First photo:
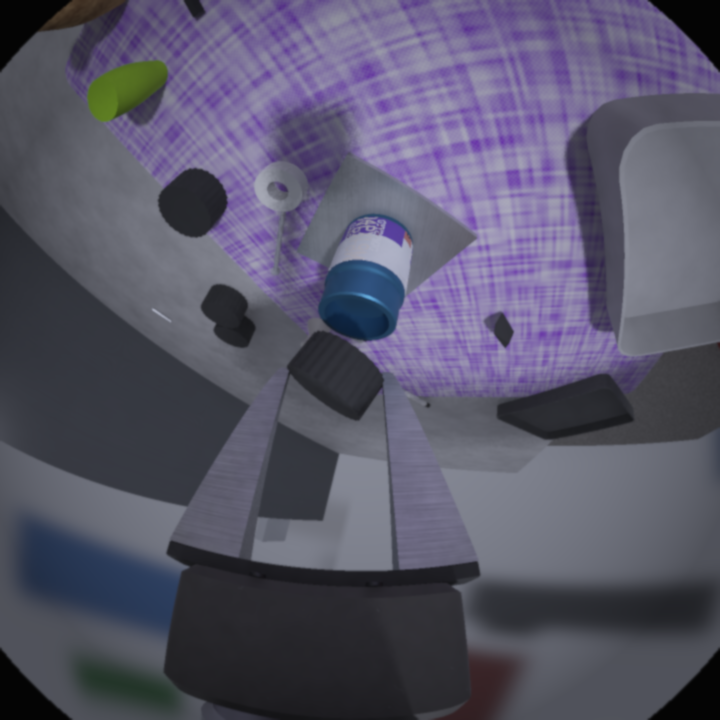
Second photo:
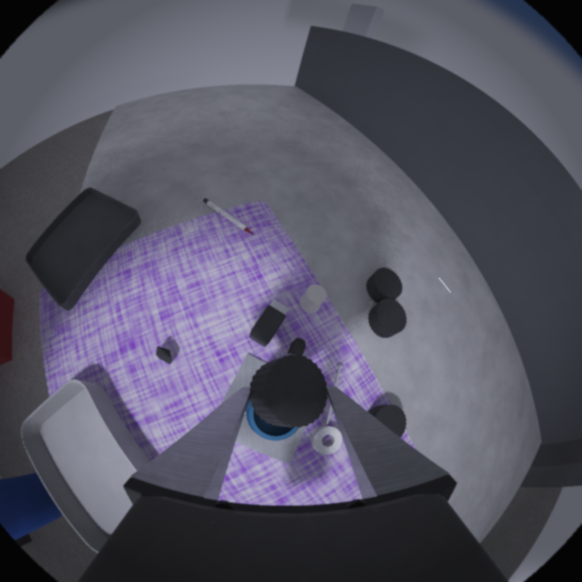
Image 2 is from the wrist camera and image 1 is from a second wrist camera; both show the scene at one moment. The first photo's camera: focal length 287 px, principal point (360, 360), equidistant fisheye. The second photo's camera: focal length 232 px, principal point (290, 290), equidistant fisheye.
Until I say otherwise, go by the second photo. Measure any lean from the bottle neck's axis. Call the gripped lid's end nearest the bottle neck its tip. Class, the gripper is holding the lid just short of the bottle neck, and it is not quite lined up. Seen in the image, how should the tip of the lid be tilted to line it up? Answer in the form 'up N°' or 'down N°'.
up 3°
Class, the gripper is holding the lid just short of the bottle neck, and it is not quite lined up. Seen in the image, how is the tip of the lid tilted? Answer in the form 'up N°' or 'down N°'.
down 3°
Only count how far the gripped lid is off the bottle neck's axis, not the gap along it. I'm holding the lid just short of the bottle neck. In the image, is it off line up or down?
up
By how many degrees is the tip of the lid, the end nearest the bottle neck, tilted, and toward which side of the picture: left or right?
21° to the left
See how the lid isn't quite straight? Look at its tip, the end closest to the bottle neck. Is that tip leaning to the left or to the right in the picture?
Left
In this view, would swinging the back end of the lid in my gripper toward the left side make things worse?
No
